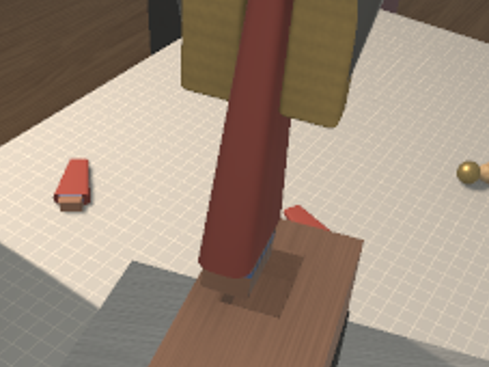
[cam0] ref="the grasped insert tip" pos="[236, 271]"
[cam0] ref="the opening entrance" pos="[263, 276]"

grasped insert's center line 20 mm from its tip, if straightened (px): [241, 183]
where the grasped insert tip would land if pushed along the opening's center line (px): [236, 277]
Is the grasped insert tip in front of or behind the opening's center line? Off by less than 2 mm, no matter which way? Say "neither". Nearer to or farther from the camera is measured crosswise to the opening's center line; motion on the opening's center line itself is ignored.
neither
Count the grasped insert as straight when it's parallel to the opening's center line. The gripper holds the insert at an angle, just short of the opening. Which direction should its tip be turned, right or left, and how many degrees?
Right, 4.1 degrees
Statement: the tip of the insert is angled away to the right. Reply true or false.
false
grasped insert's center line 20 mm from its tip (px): [251, 175]
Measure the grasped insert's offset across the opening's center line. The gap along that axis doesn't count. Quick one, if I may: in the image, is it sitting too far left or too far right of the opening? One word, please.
left
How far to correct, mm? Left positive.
-5 mm
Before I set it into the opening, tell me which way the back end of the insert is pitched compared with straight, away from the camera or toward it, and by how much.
Away from the camera by 7.6°
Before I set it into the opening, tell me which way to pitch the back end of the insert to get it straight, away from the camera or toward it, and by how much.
Toward the camera by 7.6°
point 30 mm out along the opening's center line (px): [275, 138]
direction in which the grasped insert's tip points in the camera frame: [-0.15, 0.78, 0.60]
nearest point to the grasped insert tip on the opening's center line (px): [263, 270]
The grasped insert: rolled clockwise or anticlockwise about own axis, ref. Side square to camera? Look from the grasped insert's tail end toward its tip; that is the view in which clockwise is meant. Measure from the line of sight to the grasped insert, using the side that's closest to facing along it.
clockwise
